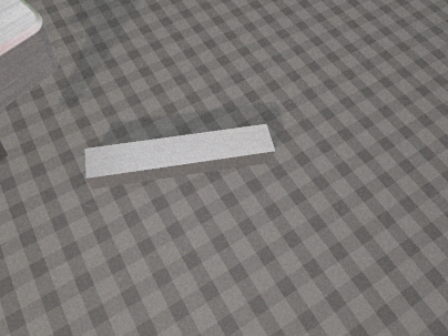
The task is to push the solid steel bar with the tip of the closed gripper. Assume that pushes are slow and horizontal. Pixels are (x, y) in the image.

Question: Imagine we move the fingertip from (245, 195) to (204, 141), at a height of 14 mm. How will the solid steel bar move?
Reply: It slides, and turns counterclockwise by about 20° (seen from above).
